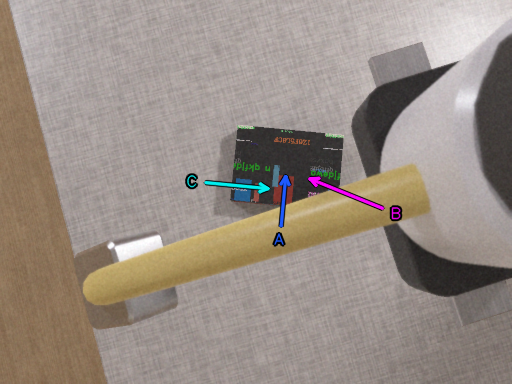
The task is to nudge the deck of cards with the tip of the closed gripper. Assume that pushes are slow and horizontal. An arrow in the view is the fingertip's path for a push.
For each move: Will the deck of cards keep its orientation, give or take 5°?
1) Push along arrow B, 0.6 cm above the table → Yes.
